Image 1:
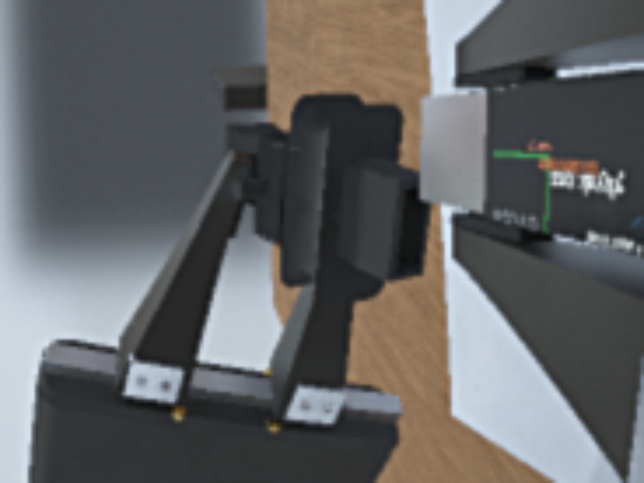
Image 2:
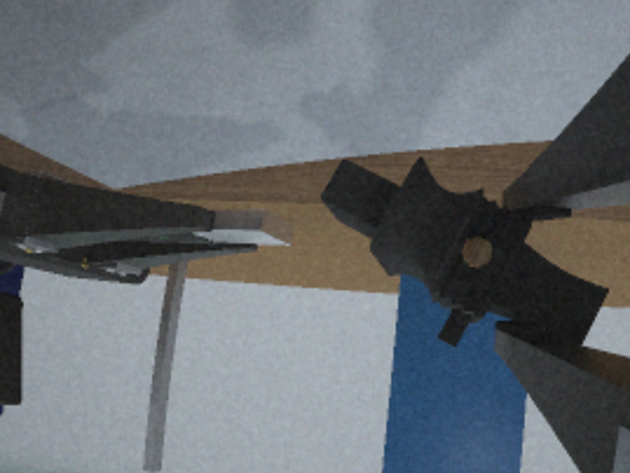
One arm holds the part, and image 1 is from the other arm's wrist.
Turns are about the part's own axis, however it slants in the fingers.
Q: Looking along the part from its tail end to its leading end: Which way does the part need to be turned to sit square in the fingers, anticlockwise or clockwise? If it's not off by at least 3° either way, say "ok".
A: Anticlockwise
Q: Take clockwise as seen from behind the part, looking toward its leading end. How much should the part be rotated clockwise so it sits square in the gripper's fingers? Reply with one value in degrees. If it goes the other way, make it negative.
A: -10.6
